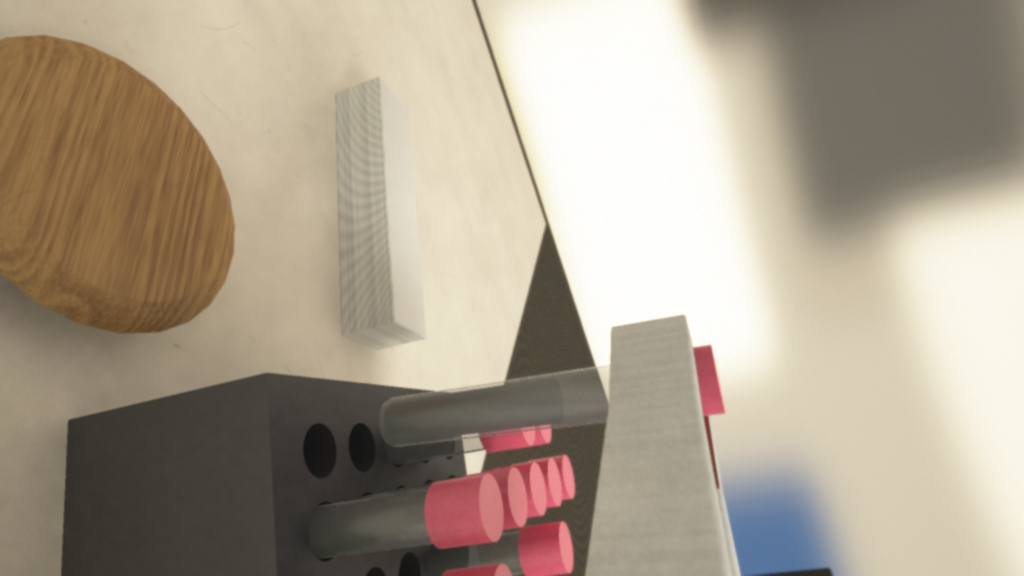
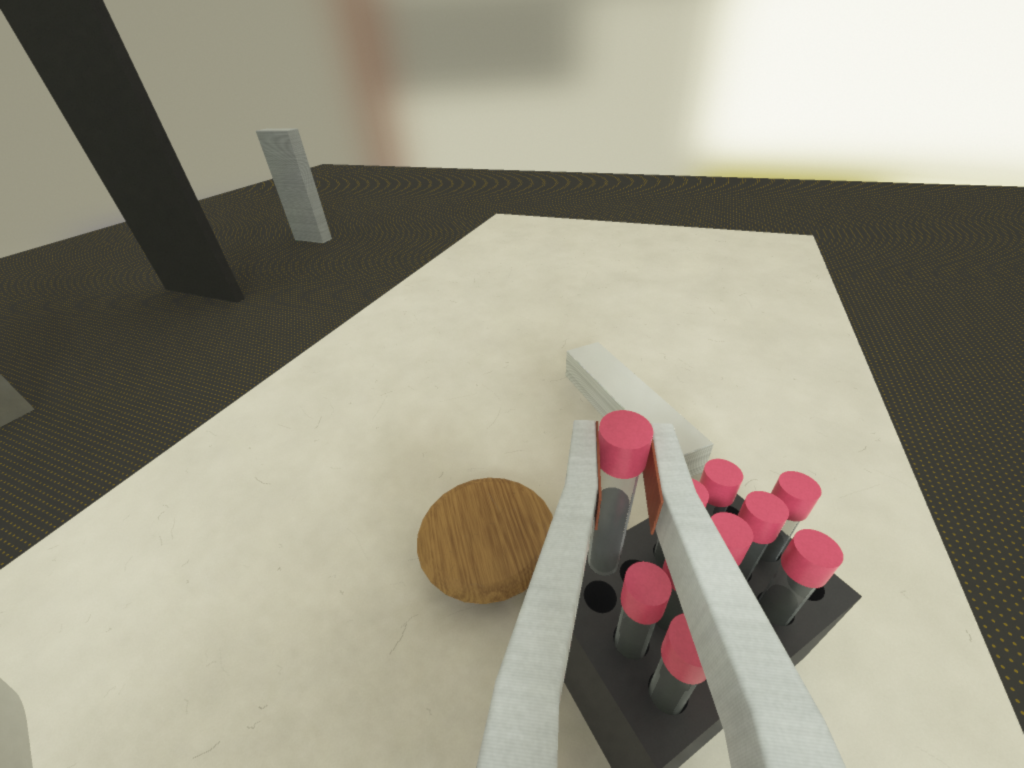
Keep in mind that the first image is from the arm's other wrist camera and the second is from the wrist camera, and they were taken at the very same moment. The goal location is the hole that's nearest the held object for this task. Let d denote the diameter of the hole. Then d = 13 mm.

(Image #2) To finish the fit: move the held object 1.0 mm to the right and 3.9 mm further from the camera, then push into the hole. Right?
Not yet. That move goes the wrong way. Tilt the held object's tail end 4 deg further from the camera, pivoting on its tip. Move the held object 1.0 mm to the right and 3.9 mm nearer to the camera. Then guide it straight in.
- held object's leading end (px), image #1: (391, 422)
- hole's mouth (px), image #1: (320, 450)
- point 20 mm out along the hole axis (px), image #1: (393, 436)
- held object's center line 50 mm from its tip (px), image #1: (596, 394)
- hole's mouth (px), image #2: (600, 596)
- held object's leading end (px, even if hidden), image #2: (602, 561)
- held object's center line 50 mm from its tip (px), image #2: (616, 484)
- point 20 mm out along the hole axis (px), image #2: (604, 570)
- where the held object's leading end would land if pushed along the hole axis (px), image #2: (599, 586)
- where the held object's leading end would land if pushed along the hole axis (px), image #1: (325, 435)

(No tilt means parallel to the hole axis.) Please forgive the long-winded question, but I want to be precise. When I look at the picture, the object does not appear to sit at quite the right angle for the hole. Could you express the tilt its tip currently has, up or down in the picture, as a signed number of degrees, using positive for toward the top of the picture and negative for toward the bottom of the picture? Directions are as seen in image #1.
+3°

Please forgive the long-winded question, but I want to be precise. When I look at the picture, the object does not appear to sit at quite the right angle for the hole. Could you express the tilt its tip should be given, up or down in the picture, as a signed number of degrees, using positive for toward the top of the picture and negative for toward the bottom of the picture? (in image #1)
-3°
